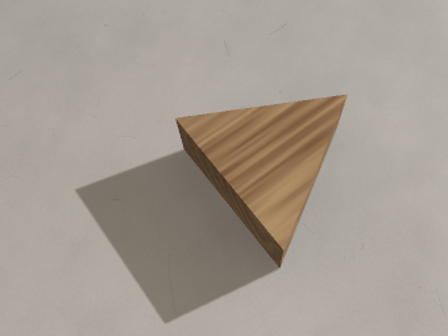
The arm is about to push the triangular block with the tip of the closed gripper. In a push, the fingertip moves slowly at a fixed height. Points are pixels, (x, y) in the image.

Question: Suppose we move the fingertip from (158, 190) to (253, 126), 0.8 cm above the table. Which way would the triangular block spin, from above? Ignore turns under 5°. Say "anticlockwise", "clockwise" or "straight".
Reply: clockwise

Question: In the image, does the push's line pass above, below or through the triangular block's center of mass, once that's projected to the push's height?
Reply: Above it

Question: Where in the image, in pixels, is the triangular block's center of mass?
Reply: (268, 164)
